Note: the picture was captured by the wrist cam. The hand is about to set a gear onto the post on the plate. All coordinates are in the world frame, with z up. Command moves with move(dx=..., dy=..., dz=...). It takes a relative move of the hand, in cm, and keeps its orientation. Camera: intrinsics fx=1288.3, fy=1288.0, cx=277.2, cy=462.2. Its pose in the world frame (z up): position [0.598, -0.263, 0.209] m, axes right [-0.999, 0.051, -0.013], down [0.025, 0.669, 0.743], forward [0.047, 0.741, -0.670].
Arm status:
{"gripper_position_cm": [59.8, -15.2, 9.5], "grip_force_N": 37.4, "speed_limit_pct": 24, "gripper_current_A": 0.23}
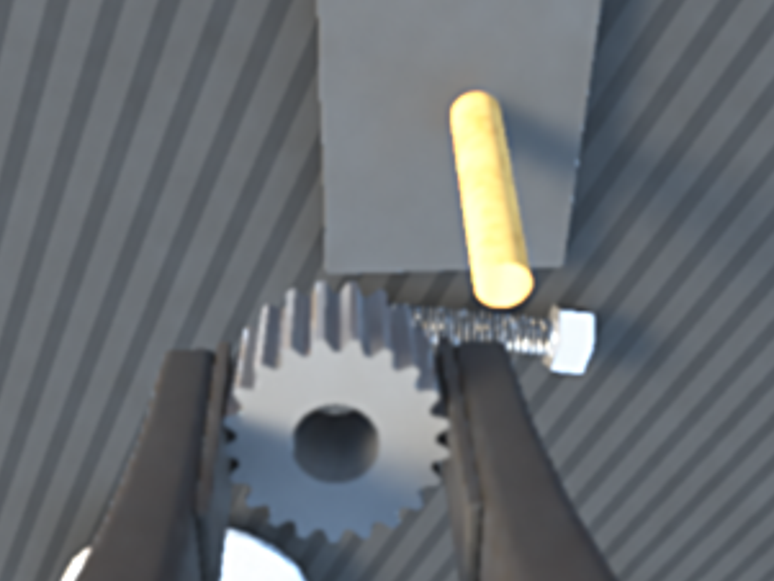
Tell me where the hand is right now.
[59.8, -15.2, 9.5]
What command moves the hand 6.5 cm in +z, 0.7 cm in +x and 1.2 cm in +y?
move(dx=0.7, dy=1.2, dz=6.5)
